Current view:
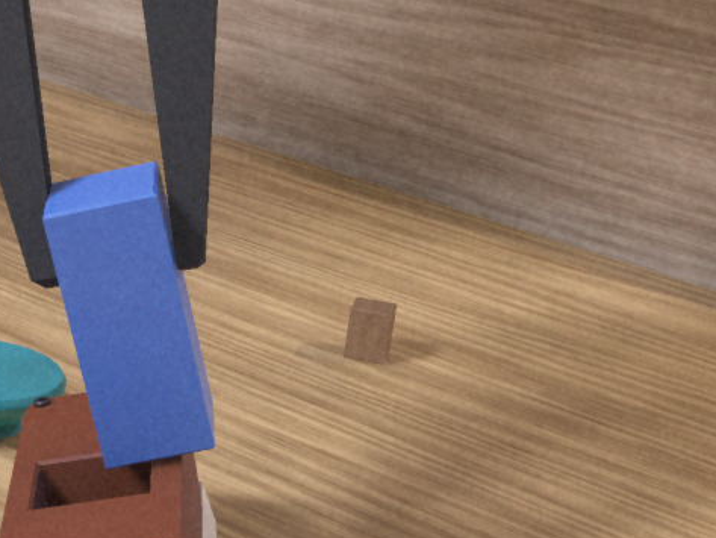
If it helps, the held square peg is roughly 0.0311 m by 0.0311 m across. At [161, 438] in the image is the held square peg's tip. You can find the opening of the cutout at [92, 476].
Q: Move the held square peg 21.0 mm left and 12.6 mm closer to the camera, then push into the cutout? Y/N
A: No. Swing the held square peg's tail end 3 deg right, pivoting on its tip. Then make that move, and guide it straight in.

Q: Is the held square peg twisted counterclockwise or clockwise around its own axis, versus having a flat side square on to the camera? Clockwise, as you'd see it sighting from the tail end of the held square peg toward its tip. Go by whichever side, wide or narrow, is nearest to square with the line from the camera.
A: clockwise
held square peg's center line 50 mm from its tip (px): [122, 275]
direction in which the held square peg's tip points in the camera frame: [0.21, 0.90, 0.38]
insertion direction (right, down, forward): [0.16, 0.92, 0.35]
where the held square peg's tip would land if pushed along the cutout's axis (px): [162, 446]
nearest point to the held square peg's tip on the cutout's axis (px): [91, 468]
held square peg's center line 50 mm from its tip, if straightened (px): [132, 272]
